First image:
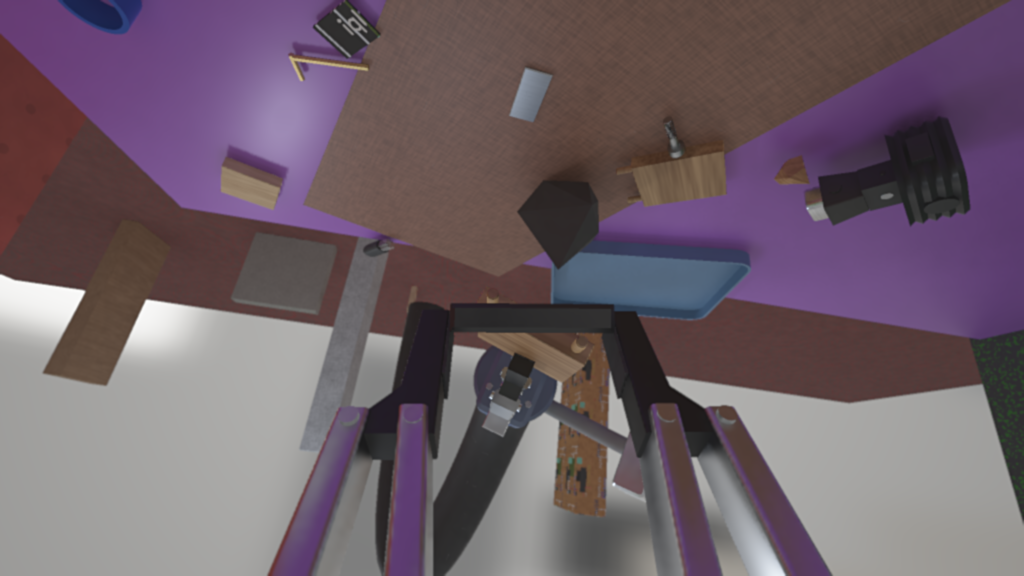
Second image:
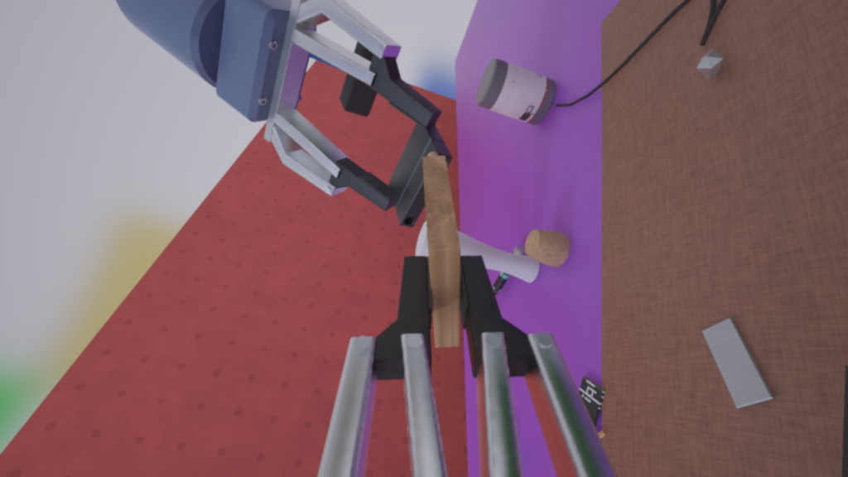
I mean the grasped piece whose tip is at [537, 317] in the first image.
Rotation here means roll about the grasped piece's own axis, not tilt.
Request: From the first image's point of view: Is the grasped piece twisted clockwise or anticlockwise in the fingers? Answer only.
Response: Clockwise
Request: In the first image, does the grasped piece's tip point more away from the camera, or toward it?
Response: Toward
